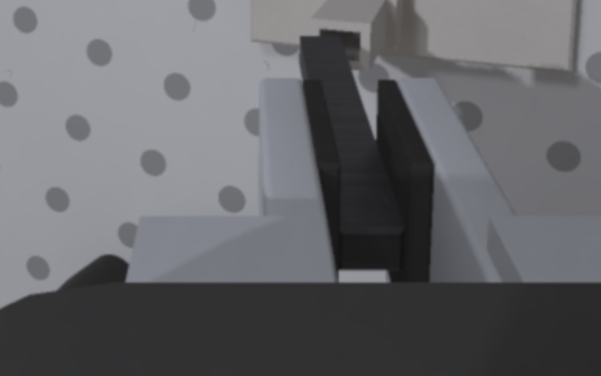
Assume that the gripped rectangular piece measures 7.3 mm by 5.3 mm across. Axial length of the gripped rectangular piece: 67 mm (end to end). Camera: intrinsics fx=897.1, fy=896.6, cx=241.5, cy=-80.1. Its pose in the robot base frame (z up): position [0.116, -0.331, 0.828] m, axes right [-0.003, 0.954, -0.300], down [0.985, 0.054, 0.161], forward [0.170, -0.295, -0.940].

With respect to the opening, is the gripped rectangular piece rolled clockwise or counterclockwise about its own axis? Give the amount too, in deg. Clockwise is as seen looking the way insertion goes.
0°
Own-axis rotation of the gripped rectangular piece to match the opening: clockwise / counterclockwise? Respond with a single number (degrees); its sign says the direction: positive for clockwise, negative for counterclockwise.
0
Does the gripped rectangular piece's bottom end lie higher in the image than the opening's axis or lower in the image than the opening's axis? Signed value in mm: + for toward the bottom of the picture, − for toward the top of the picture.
0.4
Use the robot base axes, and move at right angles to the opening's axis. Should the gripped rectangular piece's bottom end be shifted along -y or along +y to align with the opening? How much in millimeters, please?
3.3 mm +y
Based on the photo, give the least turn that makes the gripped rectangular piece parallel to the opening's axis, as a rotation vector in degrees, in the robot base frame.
[17, -1, 0]
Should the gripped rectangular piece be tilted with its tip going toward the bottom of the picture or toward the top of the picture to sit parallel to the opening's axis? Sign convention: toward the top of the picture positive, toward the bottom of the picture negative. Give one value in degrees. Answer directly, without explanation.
-1
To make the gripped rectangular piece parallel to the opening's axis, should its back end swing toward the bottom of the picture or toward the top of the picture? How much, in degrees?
1° up
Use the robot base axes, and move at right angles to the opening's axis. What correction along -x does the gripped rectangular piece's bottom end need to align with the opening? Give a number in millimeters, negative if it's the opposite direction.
0.4
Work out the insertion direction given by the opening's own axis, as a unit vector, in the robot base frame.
[0.00, 0.00, -1.00]
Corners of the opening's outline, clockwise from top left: x=319, y=28, x=360, y=32, x=359, y=61, x=319, y=57
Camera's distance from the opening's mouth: 16.6 cm
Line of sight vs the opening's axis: 21°
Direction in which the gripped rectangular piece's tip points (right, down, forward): [0.00, -0.19, 0.98]
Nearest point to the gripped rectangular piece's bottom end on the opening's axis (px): x=337, y=48
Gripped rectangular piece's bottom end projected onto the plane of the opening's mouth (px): x=321, y=45
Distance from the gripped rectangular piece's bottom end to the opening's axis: 3.3 mm
